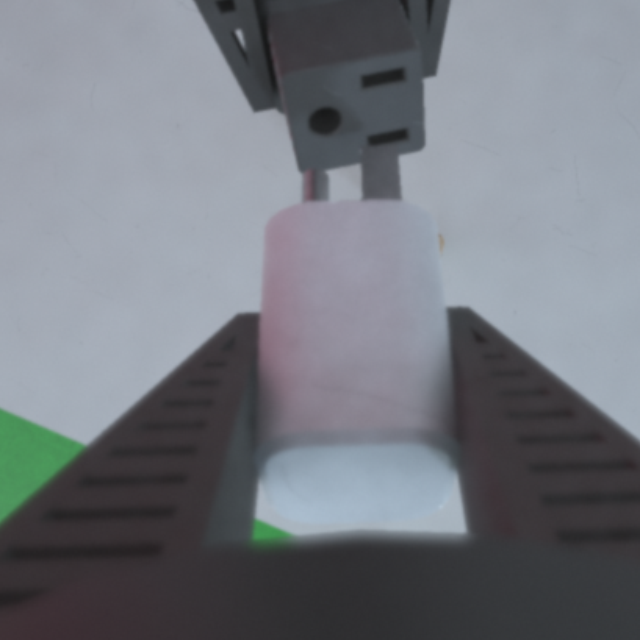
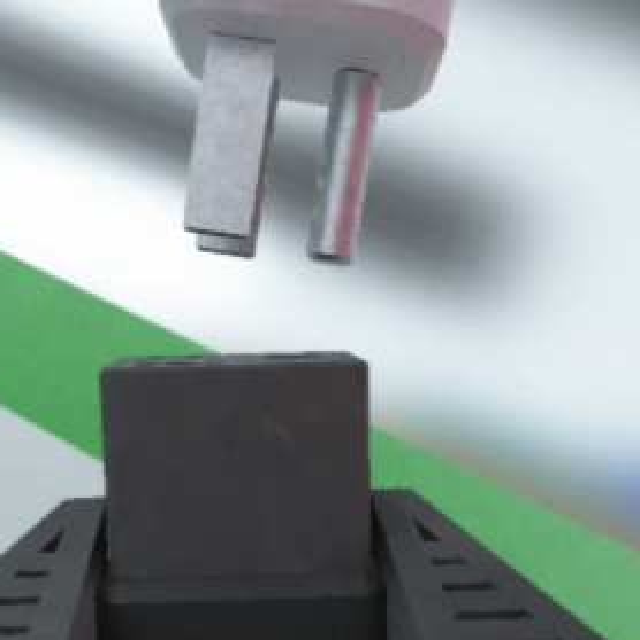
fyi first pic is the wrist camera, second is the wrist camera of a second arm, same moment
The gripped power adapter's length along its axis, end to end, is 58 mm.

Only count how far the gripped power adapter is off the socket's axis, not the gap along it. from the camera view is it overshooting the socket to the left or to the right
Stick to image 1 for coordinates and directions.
to the left
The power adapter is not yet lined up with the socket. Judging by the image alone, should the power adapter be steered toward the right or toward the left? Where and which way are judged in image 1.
Toward the right
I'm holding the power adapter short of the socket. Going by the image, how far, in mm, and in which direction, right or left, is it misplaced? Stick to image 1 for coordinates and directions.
4.6 mm, left
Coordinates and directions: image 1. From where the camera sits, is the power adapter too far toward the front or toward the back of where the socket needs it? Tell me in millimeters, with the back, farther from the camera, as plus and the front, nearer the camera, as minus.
+3.6 mm
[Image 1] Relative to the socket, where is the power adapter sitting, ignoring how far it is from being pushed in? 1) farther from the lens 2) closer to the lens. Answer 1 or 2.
1
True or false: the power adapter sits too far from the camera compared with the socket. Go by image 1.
True
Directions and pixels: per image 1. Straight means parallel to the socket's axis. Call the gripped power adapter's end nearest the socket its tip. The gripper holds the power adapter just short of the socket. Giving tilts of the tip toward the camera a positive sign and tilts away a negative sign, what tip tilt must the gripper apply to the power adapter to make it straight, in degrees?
-4°
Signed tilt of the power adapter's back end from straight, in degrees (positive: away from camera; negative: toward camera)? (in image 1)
+4°
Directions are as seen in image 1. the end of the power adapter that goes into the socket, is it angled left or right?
right
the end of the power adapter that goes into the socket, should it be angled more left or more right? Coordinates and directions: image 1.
left
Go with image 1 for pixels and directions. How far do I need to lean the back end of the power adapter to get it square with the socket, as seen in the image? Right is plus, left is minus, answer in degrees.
11°
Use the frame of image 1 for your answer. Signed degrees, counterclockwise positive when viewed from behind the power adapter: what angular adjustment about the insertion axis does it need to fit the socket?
+4
